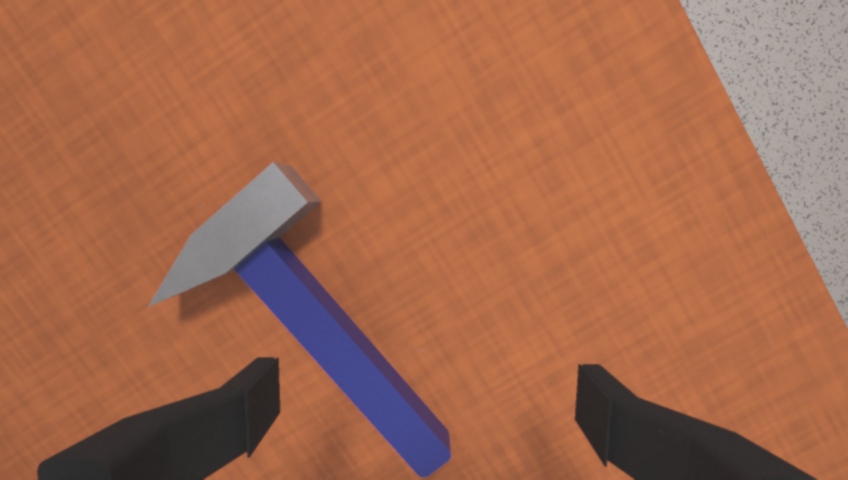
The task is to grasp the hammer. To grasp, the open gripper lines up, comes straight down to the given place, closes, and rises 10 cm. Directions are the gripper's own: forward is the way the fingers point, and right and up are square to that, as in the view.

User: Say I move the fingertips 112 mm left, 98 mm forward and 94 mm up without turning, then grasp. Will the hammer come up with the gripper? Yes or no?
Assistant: No

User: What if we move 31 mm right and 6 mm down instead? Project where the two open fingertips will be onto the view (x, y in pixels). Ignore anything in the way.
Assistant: (362, 401) and (659, 408)

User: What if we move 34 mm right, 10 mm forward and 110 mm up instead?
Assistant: (375, 85) and (681, 89)

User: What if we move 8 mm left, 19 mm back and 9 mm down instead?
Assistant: (233, 439) and (571, 447)

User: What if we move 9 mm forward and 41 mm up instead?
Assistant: (285, 272) and (574, 277)

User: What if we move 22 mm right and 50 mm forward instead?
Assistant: (363, 337) and (584, 341)

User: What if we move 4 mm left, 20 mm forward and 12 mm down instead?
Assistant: (289, 389) and (547, 395)

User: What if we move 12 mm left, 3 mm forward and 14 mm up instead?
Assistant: (250, 345) and (543, 352)

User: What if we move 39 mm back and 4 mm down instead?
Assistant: (226, 467) and (628, 477)
